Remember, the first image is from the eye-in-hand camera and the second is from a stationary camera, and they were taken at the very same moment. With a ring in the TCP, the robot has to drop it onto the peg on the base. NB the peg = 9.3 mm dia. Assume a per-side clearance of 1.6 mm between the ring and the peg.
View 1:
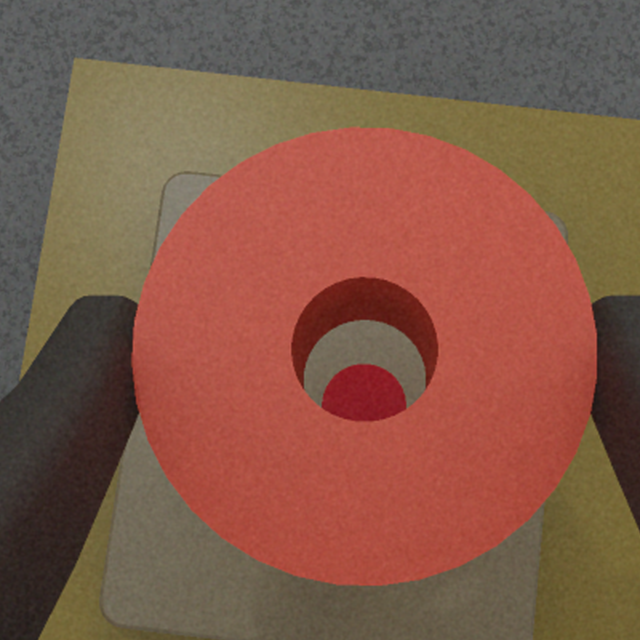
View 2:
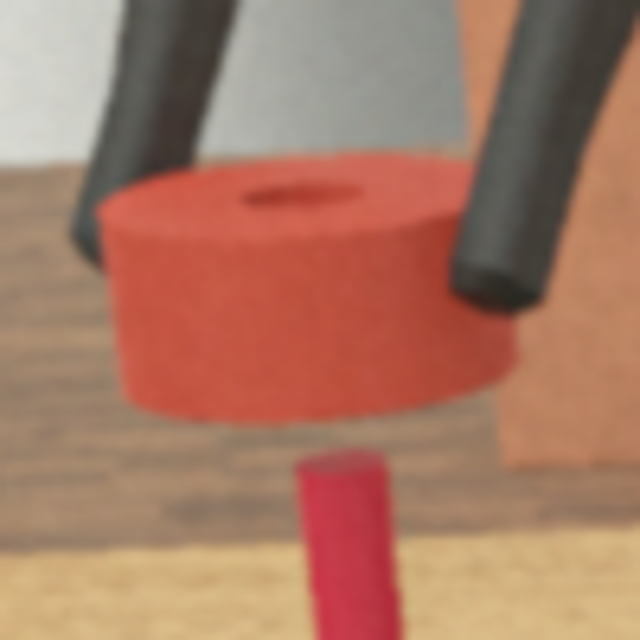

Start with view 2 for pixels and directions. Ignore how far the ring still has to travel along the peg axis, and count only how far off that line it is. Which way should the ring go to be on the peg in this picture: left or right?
right

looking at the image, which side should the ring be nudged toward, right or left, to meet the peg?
right

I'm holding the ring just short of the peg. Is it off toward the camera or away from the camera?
It's off toward the camera.

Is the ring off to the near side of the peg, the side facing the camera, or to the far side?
near
